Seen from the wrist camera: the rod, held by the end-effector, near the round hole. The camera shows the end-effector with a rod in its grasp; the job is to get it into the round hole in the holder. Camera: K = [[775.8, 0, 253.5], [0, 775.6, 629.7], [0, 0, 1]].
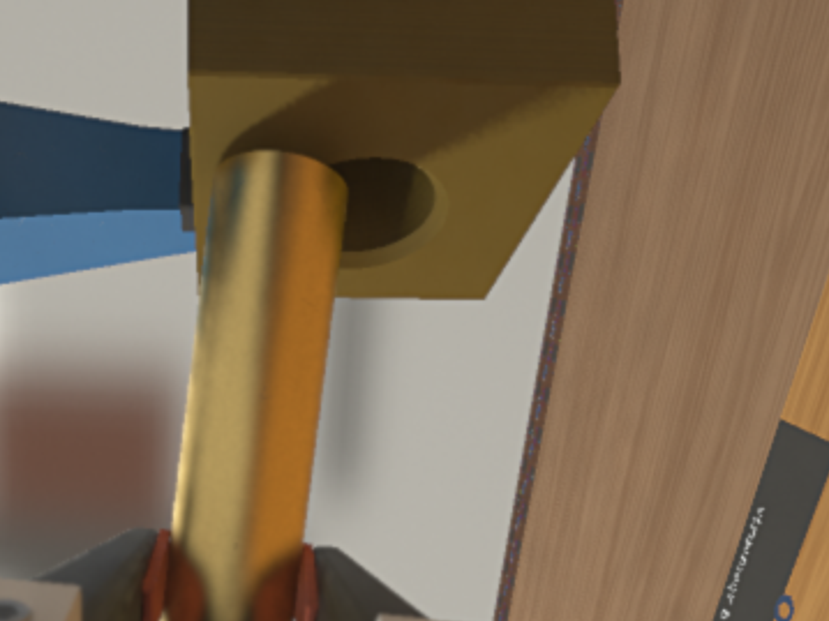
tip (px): (280, 189)
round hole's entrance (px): (360, 219)
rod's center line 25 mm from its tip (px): (259, 359)
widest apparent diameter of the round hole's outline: 150 px
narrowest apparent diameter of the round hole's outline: 93 px
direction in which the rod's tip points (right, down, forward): [0.12, -0.99, -0.06]
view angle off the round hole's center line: 56 deg
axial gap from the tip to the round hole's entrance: 2.3 mm
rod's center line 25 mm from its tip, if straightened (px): (282, 349)
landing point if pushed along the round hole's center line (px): (280, 175)
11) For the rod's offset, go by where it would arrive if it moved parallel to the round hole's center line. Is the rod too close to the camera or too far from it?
Too close
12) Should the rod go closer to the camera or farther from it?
Farther
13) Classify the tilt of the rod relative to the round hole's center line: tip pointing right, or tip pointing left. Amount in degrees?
9 deg right
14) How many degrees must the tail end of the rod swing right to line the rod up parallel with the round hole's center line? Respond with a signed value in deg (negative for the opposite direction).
+9
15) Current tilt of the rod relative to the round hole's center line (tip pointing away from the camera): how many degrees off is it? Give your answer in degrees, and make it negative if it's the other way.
-9
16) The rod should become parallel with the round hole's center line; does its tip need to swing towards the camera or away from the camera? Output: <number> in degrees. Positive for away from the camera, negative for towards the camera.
+9
